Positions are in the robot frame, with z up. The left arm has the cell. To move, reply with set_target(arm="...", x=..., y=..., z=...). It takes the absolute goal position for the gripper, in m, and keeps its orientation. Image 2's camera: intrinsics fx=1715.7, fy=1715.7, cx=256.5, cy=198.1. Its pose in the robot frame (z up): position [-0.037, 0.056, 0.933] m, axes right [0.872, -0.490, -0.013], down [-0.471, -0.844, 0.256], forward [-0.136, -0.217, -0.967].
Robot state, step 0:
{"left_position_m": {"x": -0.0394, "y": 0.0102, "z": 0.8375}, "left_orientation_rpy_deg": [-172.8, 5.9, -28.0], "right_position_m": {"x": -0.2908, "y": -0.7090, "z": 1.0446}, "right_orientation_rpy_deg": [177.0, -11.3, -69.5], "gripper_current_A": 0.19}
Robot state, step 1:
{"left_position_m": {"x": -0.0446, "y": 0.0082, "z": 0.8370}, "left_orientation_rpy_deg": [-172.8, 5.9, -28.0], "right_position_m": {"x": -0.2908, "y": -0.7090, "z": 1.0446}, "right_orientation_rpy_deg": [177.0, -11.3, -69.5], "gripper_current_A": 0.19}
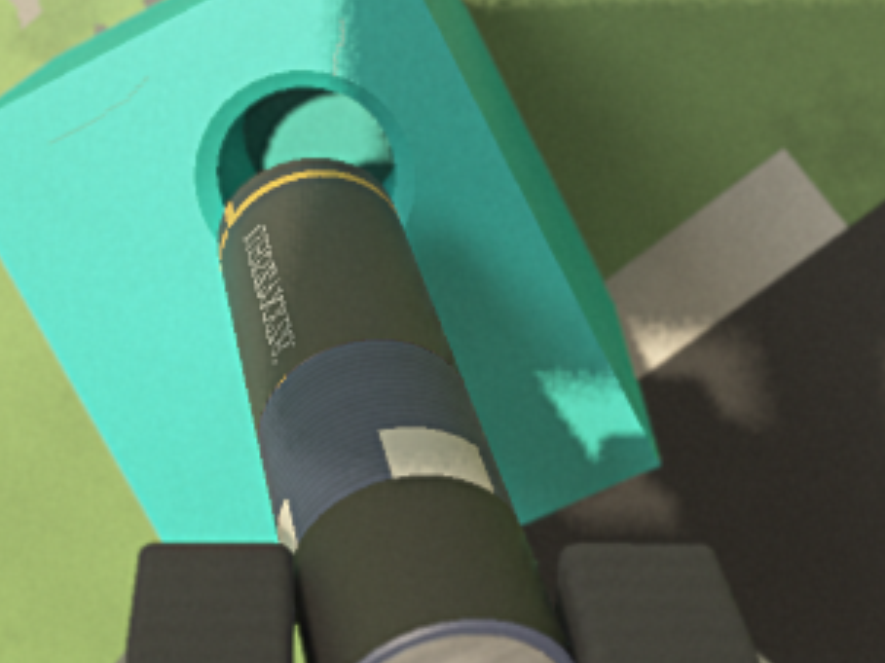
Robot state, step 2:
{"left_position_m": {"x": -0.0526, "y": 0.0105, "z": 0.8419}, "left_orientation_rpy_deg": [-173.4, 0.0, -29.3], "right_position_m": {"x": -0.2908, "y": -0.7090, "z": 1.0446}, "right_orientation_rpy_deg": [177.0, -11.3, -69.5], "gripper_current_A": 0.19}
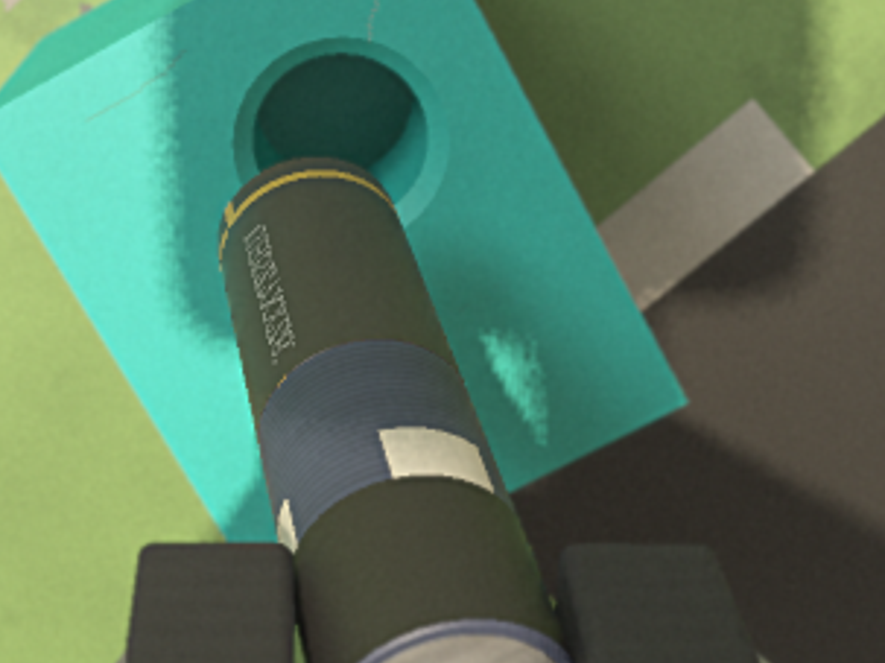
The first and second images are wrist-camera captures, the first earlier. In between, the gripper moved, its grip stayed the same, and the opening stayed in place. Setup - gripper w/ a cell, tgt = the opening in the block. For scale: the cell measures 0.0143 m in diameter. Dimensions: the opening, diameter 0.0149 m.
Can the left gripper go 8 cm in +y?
set_target(arm="left", x=-0.0526, y=0.0905, z=0.8419)
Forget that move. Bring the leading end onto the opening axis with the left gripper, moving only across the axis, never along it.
set_target(arm="left", x=-0.0477, y=0.0131, z=0.8419)
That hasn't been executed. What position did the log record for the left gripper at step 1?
{"x": -0.0446, "y": 0.0082, "z": 0.8370}
